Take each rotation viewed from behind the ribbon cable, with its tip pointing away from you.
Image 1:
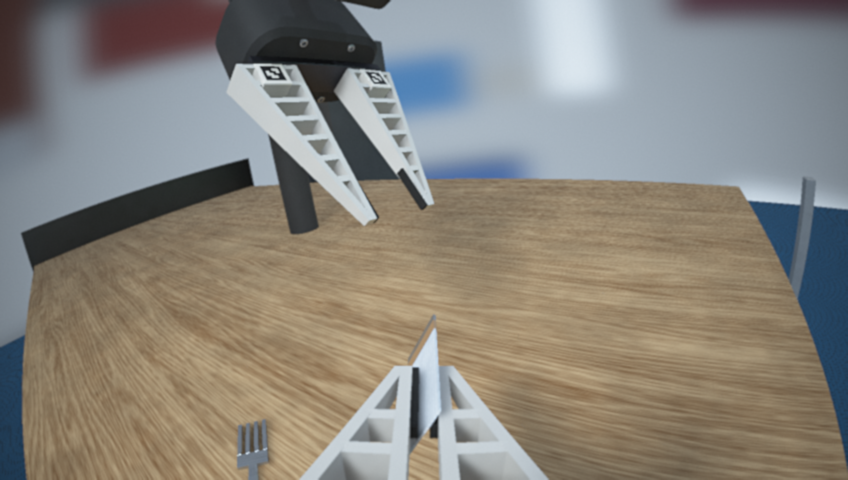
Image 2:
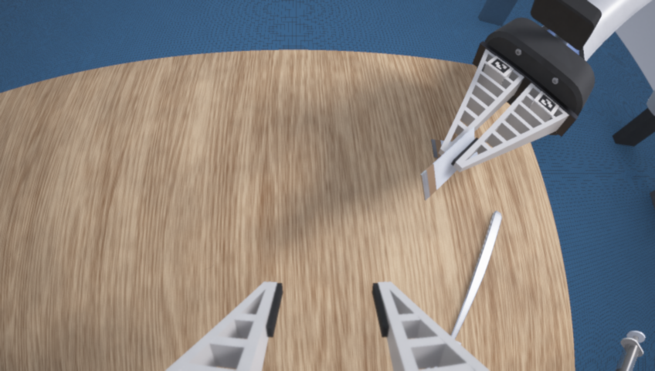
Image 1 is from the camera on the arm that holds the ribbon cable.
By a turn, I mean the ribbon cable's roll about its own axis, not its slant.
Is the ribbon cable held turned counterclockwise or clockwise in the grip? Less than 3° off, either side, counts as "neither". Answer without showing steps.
Clockwise
